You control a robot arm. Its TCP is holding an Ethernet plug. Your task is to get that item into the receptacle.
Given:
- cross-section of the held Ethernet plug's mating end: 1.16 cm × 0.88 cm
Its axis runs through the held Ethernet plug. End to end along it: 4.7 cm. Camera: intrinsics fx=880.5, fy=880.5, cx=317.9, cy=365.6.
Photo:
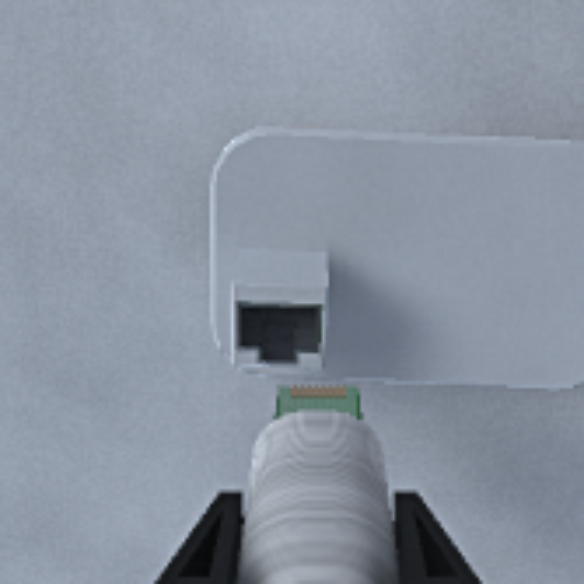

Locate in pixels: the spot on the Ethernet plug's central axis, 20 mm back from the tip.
(318, 478)
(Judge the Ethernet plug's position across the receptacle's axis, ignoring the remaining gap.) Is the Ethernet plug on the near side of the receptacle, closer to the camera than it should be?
No
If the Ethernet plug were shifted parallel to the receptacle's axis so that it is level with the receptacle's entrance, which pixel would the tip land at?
(318, 374)
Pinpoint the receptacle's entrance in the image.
(278, 327)
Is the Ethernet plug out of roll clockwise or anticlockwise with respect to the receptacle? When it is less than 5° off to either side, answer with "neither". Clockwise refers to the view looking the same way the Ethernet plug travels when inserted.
neither
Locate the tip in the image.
(318, 405)
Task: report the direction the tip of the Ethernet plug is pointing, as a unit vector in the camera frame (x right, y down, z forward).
[0.00, -0.42, 0.91]
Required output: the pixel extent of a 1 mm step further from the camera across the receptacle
6.0
